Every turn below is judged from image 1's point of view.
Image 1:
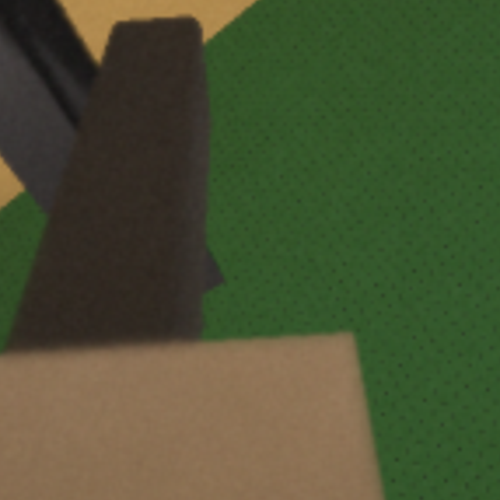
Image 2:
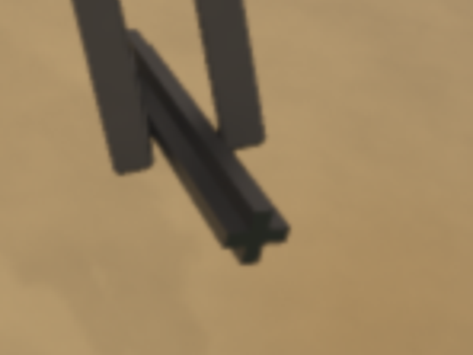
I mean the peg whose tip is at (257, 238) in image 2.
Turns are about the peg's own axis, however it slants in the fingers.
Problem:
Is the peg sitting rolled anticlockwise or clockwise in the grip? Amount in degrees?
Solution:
anticlockwise, 20 deg

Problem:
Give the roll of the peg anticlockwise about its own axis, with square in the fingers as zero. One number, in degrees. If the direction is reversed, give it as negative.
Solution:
20
